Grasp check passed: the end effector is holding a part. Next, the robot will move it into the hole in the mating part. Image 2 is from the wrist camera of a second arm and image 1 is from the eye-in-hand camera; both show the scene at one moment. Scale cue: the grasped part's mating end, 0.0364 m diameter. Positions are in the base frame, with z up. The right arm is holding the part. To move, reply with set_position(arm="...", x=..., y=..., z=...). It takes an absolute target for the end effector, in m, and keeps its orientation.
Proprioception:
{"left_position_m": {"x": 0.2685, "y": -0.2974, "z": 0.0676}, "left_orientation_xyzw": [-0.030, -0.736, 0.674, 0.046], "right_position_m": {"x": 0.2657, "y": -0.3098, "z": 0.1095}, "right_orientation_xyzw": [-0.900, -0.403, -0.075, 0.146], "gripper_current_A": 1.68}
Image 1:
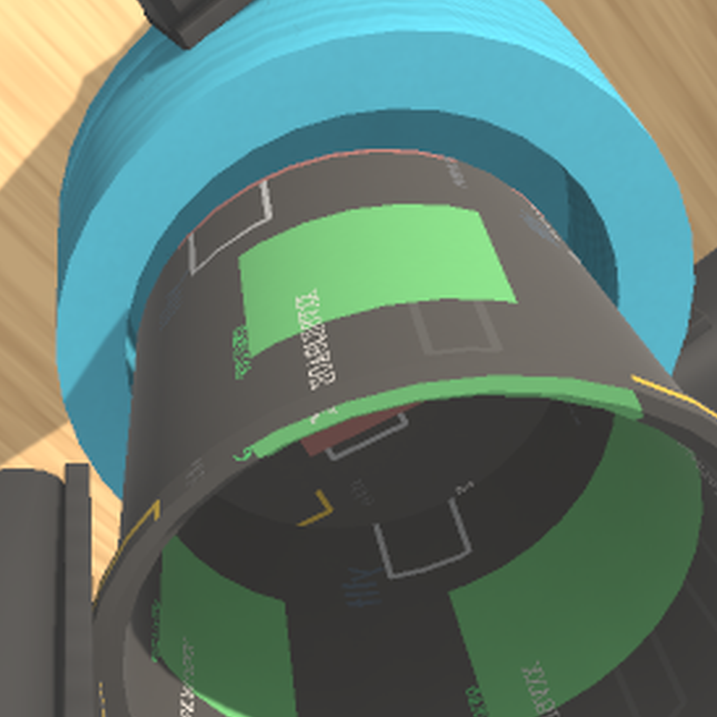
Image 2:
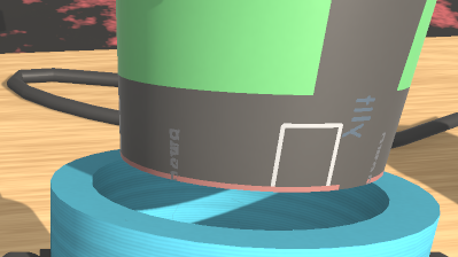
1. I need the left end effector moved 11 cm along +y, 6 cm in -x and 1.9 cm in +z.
set_position(arm="left", x=0.2085, y=-0.1874, z=0.0866)
